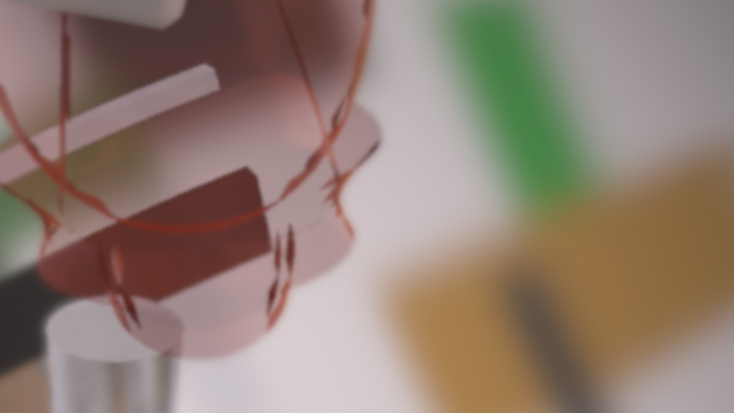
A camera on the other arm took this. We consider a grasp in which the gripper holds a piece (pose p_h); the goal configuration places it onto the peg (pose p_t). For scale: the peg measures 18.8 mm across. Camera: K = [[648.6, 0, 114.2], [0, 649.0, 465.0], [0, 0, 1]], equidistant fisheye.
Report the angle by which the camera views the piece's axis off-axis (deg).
32
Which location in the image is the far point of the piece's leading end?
[191, 209]
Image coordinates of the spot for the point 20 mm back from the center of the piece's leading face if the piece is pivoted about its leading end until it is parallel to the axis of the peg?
[208, 127]
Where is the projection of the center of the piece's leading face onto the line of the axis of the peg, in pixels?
[114, 272]
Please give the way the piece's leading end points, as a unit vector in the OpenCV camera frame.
[0.16, 0.27, 0.95]
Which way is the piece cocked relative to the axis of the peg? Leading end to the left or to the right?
right
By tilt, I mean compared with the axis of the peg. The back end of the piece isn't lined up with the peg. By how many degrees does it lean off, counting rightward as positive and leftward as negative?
-7°
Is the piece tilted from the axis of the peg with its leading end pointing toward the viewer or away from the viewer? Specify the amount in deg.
34° away
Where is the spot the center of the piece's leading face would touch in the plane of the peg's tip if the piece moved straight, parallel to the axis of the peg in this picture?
[194, 333]
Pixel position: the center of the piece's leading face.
[198, 279]
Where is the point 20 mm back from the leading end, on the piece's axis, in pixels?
[189, 178]
